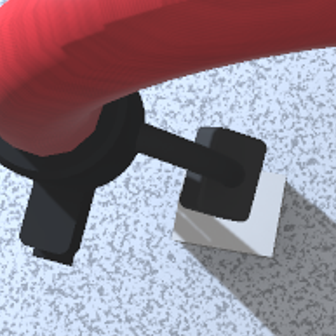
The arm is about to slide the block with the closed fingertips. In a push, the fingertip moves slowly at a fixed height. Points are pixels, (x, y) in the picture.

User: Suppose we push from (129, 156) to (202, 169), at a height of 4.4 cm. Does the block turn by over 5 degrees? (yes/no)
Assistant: yes
